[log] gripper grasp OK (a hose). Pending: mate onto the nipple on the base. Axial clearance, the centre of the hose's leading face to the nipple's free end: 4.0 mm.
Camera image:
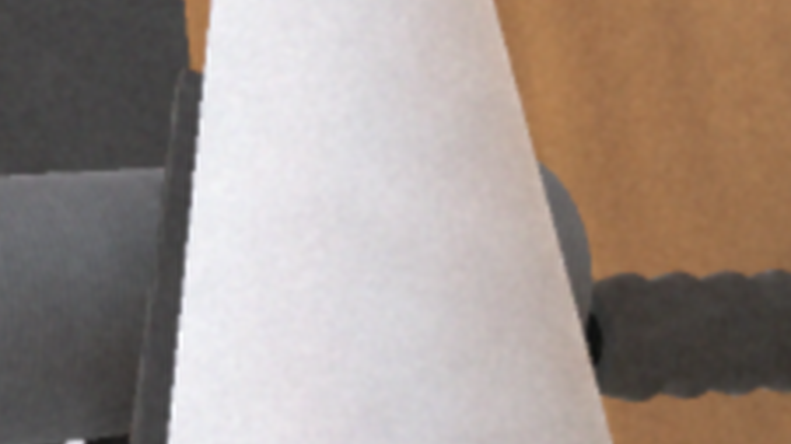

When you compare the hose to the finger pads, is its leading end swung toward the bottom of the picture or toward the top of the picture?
up
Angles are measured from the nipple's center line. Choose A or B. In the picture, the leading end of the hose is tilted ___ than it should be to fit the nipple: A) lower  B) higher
B
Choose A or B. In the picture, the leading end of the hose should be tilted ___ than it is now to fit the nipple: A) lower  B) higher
A
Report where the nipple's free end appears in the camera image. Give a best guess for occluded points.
(580, 339)
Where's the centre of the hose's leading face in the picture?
(517, 264)
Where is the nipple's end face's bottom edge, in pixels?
(583, 391)
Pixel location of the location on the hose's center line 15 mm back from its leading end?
(281, 285)
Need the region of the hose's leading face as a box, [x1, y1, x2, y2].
[445, 152, 596, 380]
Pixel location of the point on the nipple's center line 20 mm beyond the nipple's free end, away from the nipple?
(264, 352)
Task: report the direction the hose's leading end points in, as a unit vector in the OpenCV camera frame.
[0.80, 0.10, 0.59]
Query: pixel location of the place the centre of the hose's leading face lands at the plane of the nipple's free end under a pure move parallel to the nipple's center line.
(574, 263)
